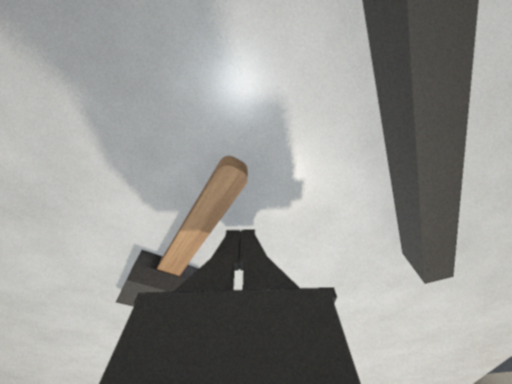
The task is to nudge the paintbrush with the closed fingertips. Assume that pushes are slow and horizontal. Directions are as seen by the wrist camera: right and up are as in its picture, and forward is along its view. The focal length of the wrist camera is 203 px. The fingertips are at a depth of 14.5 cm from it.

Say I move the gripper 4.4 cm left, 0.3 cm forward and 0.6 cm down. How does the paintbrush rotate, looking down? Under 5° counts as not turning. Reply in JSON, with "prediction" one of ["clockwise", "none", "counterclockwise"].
{"prediction": "counterclockwise"}

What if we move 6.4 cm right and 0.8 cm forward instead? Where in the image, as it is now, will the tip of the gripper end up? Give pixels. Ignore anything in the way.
(325, 230)
